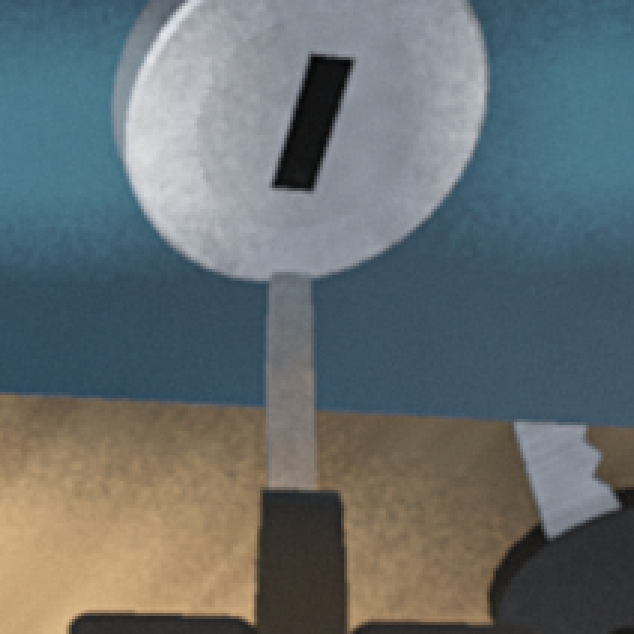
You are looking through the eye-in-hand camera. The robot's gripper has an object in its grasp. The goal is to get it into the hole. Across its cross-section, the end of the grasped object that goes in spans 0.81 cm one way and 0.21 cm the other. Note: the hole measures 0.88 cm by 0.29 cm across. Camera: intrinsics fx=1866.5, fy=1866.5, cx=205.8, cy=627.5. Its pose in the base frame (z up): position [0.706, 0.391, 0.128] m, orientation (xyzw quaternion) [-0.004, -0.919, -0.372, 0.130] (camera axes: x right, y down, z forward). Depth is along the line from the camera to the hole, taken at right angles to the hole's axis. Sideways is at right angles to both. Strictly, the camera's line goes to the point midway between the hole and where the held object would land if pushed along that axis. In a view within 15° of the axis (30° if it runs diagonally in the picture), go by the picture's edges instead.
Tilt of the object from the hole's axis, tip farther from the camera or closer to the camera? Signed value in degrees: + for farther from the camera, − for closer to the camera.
10.4

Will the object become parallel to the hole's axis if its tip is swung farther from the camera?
no

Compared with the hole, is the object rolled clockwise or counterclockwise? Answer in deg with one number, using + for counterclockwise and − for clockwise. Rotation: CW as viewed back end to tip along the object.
12.9

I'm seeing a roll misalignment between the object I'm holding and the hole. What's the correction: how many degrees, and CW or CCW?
12.9° CW

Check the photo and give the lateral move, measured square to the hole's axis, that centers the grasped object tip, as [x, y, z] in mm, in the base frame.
[-4.6, -4.0, 0.0]

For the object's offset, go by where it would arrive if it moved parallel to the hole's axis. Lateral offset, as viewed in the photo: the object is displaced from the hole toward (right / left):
Left

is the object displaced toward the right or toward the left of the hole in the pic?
toward the left

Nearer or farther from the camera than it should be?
farther

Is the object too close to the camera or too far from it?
Too far

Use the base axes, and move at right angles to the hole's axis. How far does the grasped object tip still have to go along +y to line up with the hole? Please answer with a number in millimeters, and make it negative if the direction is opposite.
-4.0

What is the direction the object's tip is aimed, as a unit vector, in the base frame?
[-0.28, 0.04, -0.96]

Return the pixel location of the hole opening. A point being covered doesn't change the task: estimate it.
[311, 124]

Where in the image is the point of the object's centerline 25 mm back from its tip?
[288, 600]

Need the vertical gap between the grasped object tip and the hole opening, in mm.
12.8 mm

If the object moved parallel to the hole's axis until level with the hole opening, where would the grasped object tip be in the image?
[229, 188]

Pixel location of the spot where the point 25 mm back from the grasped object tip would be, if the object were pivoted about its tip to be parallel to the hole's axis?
[435, 616]
